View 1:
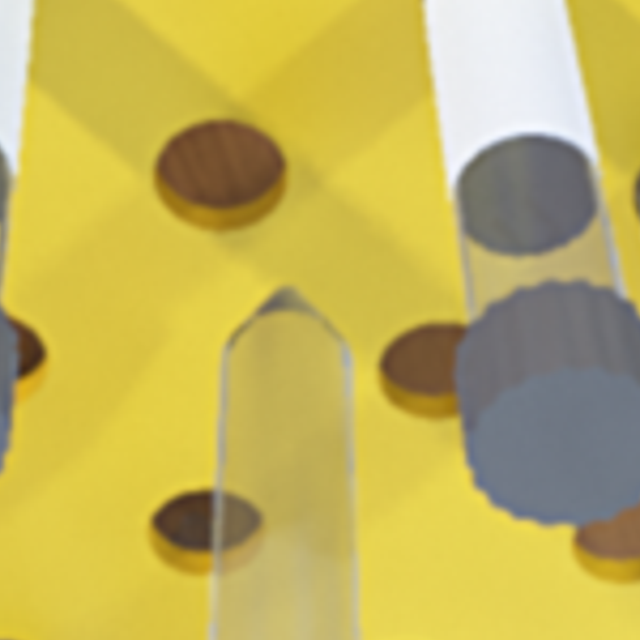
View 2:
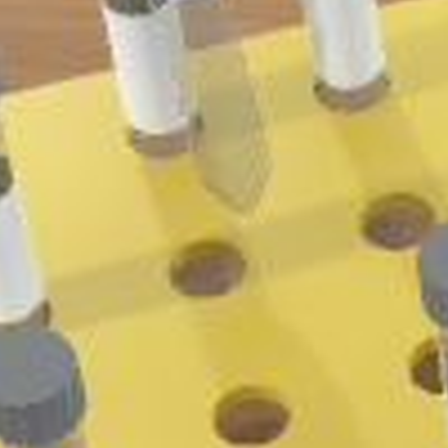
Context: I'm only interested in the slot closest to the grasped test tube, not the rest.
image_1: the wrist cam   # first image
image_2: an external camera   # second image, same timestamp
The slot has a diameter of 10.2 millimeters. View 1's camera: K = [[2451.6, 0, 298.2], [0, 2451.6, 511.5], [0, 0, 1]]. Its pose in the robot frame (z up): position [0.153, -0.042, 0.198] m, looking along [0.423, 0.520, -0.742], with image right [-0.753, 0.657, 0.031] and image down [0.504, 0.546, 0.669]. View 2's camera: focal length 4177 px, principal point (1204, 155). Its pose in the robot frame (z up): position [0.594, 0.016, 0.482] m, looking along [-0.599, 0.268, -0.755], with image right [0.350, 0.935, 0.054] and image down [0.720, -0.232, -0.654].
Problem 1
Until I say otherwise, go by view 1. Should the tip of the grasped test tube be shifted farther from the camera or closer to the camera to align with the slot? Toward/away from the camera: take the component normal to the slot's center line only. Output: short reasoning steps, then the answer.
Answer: View 1: tip at (286, 298), slot at (221, 176)
View 2: tip at (246, 209), slot at (207, 269)
Let g be the gap along the axis, d the offset away from view 1's camera, and s the offset to the right in view 1
s ≈ 4.6 mm
In view 1 it looks 9.0 mm out along the axis: 0.56 g + 0.83 d - 0.02 s = 9.0
In view 2 it looks 6.8 mm out along the axis: 0.65 g - 0.46 d + 0.61 s = 6.8
Solving: g = 9.4 mm, d = 4.6 mm
Answer: closer
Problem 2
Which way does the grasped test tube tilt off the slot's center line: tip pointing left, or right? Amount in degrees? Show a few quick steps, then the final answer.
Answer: Tip at (286, 298)
30 mm back along its center line: (285, 561)
If it were straight, that would be at (299, 576)
The difference has a component of 14.0 px left
At about 15.38 px/mm, that's 14.0 / 15.38 = 0.9 mm
Its tail end leans asin(0.9 / 30) = 2° that way, so its tip points right
Answer: 2° right
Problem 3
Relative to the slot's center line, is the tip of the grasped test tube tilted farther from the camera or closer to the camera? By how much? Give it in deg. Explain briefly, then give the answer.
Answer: If it were straight, the grasped test tube would be seen about 37° from end-on
It's seen about 35° from end-on
Its tail end leans 37 - 35 = 2° closer to the camera, so its tip points farther from the camera
Answer: 2° farther
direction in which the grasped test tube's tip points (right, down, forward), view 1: [0.00, -0.64, 0.77]
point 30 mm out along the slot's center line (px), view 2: (177, 121)
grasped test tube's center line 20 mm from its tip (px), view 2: (219, 111)
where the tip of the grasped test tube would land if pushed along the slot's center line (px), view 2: (254, 254)
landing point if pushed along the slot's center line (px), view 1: (283, 224)
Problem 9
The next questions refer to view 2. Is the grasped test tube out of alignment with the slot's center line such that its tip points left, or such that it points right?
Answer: right
